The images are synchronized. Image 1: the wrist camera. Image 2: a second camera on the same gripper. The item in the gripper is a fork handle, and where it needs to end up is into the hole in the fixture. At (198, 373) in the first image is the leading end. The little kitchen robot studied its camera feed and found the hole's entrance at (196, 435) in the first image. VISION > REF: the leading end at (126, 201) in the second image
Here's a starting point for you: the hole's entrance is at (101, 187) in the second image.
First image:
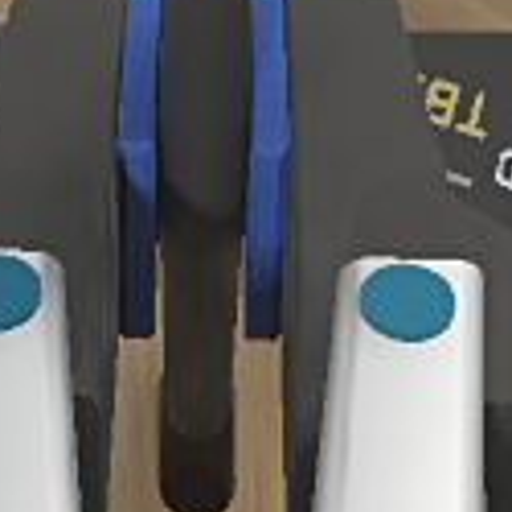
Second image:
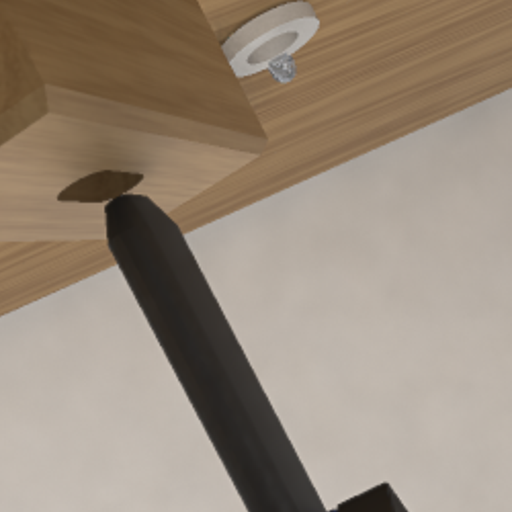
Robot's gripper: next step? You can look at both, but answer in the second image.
Move the fork handle 0.0016 m left and 0.0043 m toward the camera. Then slide it straight in.
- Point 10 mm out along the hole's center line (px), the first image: (197, 399)
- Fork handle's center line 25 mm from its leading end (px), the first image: (200, 266)
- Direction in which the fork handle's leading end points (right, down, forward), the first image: [0.00, 0.51, 0.86]
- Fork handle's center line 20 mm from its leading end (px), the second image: (212, 366)
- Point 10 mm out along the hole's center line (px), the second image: (147, 273)
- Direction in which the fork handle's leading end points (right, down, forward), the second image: [-0.46, -0.89, -0.07]
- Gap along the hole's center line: 0.0014 m
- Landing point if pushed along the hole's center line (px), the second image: (120, 189)
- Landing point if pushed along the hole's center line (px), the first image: (198, 378)
